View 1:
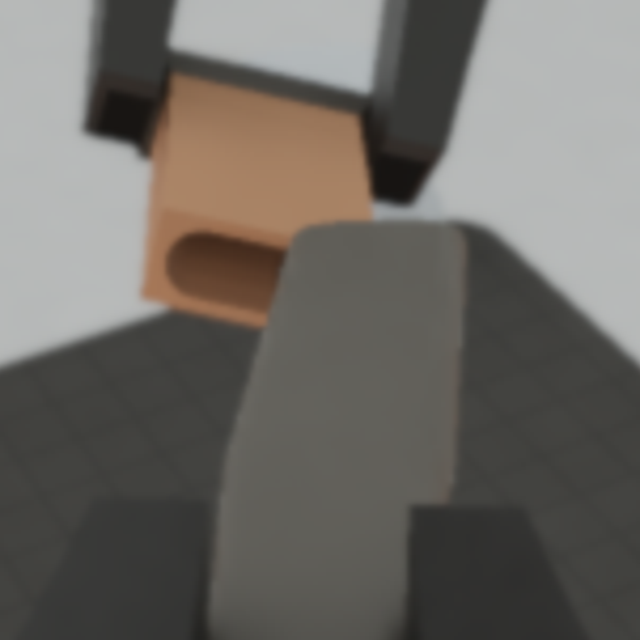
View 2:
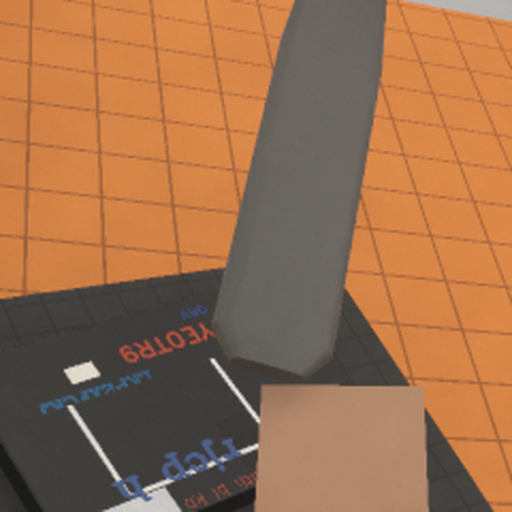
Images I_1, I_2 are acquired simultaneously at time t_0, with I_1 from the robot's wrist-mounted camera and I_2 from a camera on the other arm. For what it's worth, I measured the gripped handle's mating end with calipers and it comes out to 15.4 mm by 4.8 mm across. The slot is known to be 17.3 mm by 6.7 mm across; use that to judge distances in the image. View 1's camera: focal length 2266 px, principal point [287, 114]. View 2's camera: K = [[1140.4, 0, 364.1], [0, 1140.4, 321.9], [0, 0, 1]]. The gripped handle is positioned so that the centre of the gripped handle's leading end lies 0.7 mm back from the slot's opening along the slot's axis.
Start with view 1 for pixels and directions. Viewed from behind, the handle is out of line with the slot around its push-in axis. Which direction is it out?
Counterclockwise
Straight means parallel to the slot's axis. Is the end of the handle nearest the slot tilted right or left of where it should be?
right
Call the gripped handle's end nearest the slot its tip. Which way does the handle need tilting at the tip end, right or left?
Left
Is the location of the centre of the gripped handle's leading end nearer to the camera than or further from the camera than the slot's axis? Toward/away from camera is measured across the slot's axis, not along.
Nearer
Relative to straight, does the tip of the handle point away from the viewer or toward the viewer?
away
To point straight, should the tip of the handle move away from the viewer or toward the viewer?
toward
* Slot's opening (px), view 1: [259, 278]
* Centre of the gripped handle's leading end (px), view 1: [379, 235]
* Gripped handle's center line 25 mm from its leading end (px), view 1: [362, 332]
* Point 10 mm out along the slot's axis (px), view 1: [261, 326]
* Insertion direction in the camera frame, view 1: [-0.03, -0.35, 0.94]
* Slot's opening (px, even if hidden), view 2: [342, 404]
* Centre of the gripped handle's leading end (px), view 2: [266, 370]
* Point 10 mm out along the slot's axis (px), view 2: [343, 338]
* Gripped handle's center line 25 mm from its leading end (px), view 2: [300, 205]
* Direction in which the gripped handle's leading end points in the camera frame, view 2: [-0.14, 0.85, -0.51]
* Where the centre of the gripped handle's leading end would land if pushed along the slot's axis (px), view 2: [266, 375]
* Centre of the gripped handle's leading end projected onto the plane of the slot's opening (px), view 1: [379, 232]
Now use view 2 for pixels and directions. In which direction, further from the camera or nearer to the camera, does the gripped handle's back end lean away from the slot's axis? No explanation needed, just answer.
Nearer
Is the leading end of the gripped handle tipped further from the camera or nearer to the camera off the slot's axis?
Further
